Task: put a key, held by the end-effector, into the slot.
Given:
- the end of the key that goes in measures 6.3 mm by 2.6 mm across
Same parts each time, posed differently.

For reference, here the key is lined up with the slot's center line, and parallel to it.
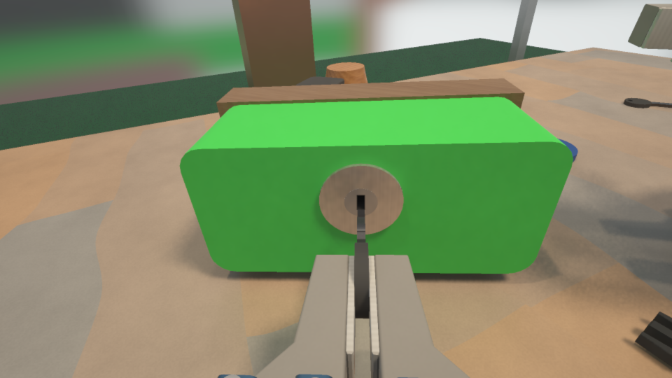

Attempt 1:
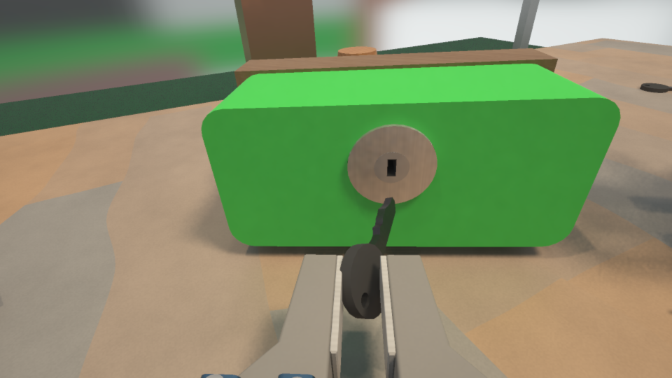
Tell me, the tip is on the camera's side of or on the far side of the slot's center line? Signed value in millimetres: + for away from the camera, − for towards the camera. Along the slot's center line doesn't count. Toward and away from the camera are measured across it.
6.4

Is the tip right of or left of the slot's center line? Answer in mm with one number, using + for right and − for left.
-2.2

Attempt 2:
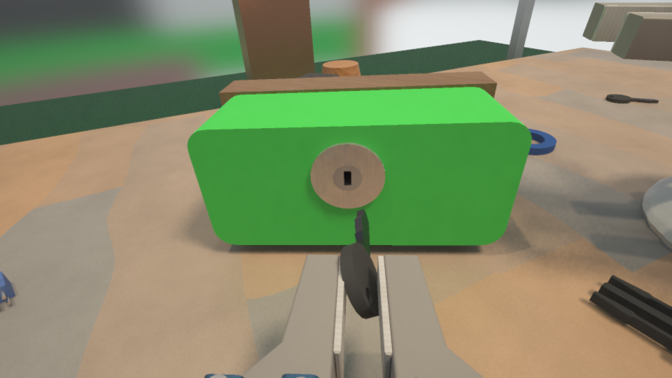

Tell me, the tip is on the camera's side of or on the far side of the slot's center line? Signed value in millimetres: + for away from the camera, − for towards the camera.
-0.2

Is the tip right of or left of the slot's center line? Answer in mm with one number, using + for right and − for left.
5.5

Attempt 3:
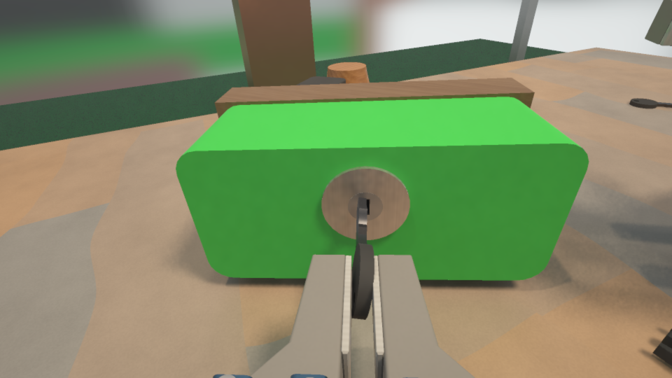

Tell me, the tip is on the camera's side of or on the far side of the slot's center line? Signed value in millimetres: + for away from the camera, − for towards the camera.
-4.0

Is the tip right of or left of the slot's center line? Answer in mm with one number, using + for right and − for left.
-1.1

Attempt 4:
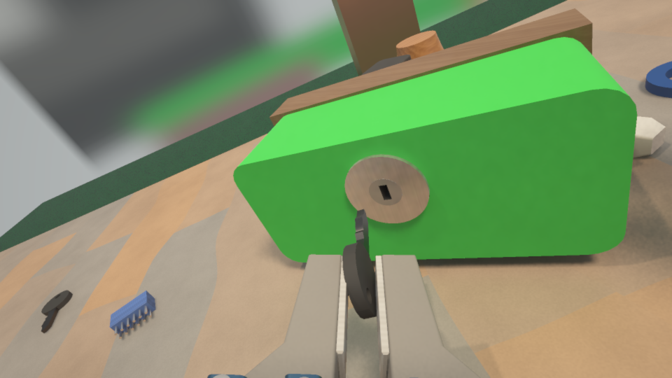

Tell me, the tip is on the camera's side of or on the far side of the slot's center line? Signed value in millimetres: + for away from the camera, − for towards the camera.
3.4

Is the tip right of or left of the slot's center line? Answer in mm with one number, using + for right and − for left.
-5.9

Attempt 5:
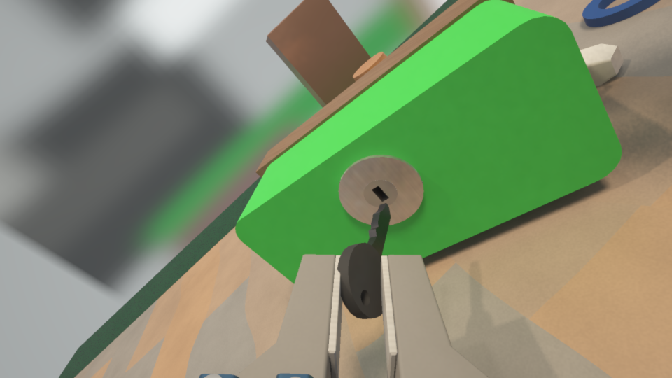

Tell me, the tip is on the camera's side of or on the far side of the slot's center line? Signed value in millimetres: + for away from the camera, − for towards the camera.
-1.1

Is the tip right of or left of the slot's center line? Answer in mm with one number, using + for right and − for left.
1.4

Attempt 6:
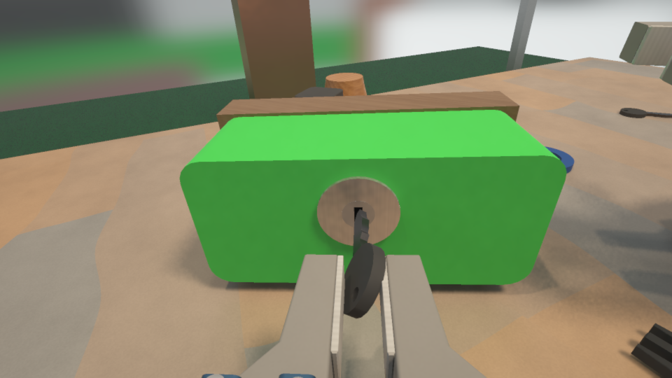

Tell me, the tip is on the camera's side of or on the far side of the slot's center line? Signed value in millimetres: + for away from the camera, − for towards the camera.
-4.1

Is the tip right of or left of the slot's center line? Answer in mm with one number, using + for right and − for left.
1.3

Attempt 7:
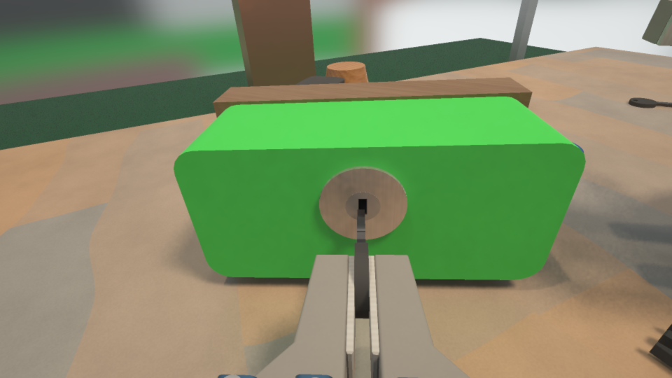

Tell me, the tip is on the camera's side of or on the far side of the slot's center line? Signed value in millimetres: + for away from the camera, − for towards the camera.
1.7

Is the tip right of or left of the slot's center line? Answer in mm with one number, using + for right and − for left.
-0.7
